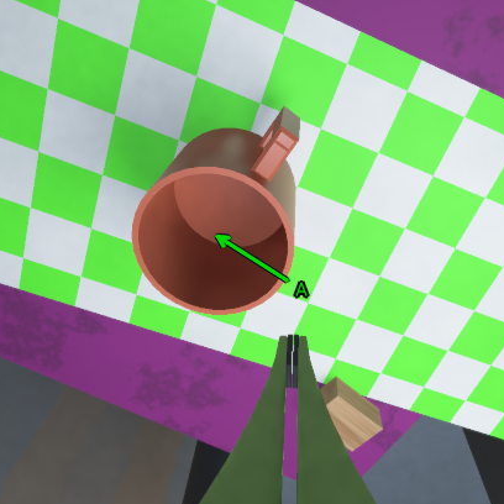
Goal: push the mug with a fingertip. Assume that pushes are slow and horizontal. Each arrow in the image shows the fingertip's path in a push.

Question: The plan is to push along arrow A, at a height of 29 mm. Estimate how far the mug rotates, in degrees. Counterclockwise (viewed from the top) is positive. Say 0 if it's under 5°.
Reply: -39
